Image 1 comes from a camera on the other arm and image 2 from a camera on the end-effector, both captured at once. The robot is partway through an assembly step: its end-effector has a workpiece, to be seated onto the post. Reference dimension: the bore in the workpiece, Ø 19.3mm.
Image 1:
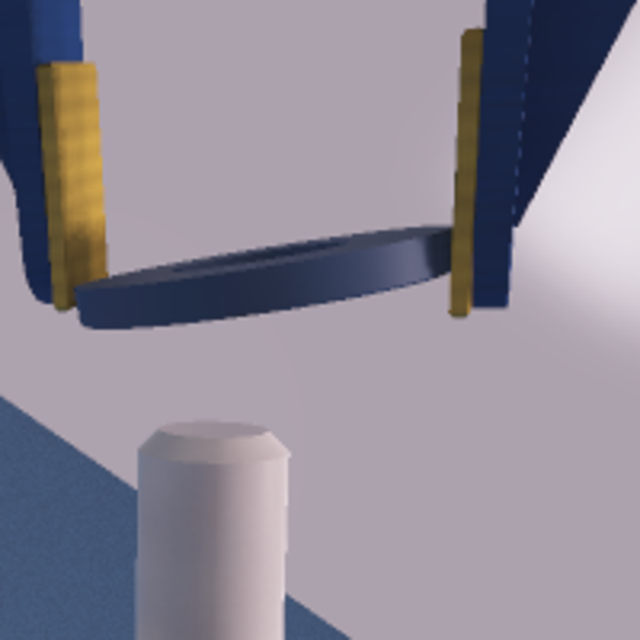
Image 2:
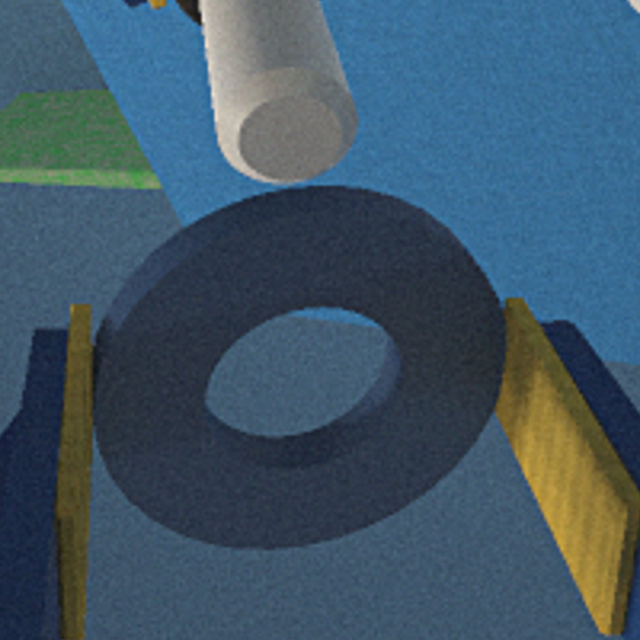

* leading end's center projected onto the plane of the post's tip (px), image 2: (276, 272)
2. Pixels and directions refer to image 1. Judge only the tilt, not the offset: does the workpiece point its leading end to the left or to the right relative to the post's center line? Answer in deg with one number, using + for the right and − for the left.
9
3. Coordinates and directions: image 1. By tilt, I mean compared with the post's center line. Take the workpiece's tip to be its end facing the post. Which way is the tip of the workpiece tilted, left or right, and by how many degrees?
Right, 9 degrees
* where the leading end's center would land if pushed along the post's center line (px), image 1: (259, 407)
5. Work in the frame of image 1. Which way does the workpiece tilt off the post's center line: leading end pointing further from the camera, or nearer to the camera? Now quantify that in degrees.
further, 3°
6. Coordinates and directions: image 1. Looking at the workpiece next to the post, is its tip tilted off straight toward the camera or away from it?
Its tip is tilted off away from the camera.
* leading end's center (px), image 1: (262, 295)
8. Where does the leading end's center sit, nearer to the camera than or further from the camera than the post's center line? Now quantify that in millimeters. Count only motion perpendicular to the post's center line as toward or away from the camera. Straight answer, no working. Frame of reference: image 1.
further, 17 mm
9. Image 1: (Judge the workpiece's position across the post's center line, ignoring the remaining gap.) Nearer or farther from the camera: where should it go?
nearer
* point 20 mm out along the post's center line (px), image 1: (217, 217)
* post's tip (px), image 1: (213, 429)
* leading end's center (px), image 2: (292, 360)
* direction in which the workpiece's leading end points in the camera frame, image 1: [0.17, 0.97, 0.19]
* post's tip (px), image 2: (289, 139)
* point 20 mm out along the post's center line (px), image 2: (322, 279)
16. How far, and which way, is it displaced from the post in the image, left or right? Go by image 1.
5 mm right
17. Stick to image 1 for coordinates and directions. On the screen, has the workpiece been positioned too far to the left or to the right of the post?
It has been positioned too far to the right.
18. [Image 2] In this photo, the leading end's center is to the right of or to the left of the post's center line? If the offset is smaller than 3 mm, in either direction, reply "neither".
left
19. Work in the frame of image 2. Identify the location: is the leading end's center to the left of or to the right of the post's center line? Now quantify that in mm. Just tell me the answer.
left, 4 mm
